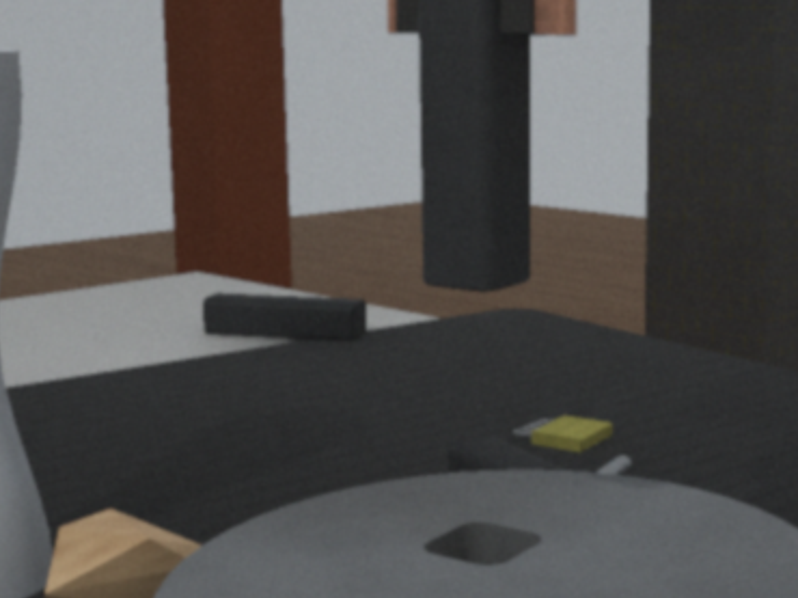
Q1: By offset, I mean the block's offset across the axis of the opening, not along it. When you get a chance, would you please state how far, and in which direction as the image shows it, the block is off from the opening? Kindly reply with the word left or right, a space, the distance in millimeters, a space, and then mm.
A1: left 1 mm
